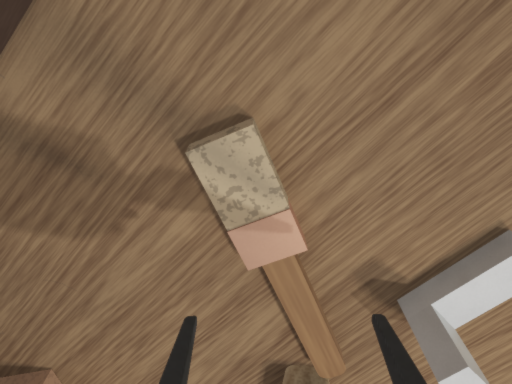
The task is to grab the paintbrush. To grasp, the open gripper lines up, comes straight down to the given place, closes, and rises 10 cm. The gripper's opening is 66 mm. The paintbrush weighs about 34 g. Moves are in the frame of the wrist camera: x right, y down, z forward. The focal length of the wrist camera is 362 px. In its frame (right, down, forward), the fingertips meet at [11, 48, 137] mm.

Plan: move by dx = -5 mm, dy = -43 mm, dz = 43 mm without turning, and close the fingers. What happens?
It's held firmly, and lifts cleanly.
